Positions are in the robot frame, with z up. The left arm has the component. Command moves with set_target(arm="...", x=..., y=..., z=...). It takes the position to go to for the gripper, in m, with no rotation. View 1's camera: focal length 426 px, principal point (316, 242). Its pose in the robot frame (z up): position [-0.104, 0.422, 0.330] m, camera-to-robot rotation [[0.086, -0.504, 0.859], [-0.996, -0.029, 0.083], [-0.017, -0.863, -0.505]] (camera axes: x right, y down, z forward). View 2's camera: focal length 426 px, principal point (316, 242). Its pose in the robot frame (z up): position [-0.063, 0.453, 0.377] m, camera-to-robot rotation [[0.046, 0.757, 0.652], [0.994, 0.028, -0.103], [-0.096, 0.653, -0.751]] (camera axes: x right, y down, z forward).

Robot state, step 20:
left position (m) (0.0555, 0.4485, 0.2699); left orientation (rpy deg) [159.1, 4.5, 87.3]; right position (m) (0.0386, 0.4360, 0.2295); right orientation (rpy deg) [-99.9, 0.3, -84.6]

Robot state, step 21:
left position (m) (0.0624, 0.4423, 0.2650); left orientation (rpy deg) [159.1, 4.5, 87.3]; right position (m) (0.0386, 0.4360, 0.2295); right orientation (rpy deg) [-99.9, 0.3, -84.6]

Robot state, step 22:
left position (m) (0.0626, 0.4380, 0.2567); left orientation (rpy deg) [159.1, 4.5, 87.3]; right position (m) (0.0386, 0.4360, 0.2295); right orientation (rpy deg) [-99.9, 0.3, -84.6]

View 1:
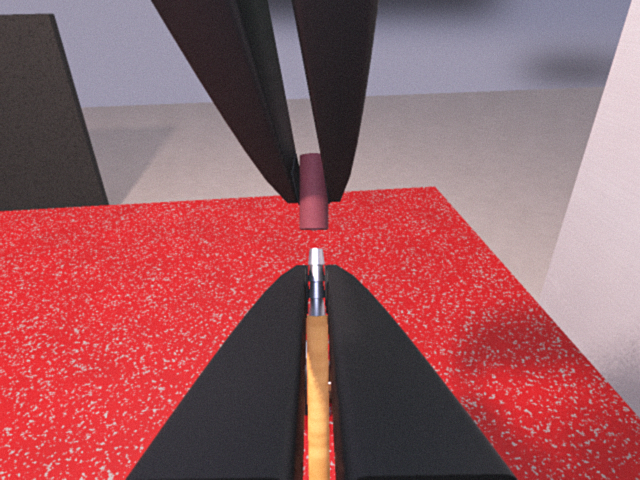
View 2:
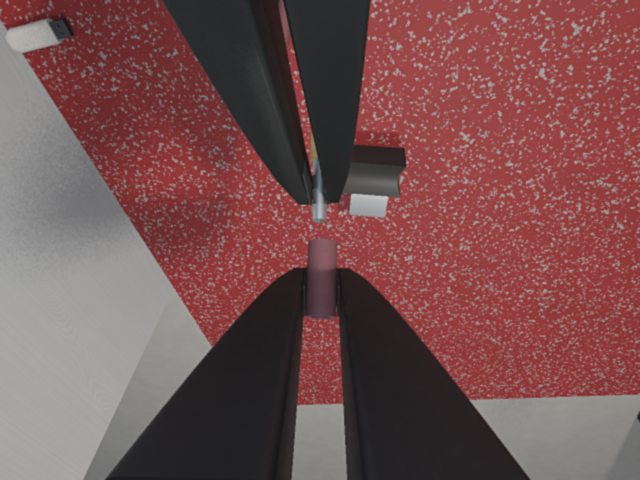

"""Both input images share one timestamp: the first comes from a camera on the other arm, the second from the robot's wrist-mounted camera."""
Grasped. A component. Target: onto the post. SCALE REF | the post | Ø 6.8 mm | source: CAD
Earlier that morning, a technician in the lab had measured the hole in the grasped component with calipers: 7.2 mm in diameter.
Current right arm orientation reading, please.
[-99.9, 0.3, -84.6]
